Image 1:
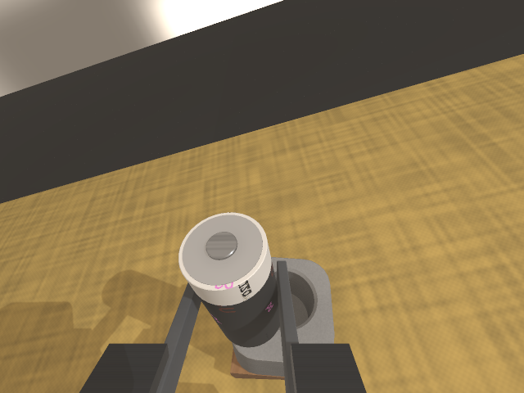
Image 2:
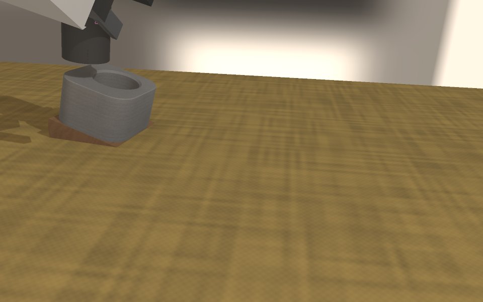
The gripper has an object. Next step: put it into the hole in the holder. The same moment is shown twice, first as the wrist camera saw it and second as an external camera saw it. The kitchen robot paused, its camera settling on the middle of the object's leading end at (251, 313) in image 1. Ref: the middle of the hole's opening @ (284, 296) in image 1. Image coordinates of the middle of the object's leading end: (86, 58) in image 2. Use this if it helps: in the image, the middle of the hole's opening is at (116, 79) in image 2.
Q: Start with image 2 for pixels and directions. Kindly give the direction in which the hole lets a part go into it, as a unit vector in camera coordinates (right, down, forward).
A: [-0.29, 0.86, 0.43]
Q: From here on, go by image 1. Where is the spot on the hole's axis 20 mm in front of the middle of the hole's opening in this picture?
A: (287, 276)
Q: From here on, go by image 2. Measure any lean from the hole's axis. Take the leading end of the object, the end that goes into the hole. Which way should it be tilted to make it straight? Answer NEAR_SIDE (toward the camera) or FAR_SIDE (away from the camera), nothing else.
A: FAR_SIDE
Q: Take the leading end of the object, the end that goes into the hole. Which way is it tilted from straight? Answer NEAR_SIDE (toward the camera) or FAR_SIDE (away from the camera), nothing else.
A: NEAR_SIDE
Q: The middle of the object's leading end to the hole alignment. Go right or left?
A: right
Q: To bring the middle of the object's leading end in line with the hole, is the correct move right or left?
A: right
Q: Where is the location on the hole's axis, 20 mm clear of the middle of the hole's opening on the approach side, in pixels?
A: (122, 47)
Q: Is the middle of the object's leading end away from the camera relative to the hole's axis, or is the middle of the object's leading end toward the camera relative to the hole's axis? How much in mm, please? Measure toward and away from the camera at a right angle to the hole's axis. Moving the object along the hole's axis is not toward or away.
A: 3.5 mm toward
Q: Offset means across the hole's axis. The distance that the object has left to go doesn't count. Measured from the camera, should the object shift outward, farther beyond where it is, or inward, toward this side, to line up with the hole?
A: Outward
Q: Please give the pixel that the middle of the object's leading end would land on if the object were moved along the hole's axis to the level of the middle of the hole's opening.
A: (84, 75)
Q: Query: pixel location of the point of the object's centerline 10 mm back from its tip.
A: (86, 41)
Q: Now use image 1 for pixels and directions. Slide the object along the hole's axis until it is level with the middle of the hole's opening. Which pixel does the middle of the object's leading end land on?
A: (251, 322)
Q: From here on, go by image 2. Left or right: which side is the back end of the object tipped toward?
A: Left
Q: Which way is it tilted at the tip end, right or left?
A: right
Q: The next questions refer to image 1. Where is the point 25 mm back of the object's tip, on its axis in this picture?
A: (239, 286)
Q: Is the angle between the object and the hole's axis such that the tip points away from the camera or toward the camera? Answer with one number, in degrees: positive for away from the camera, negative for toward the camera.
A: 0
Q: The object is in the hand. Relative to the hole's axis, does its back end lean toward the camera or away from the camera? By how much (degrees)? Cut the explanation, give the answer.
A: 0°
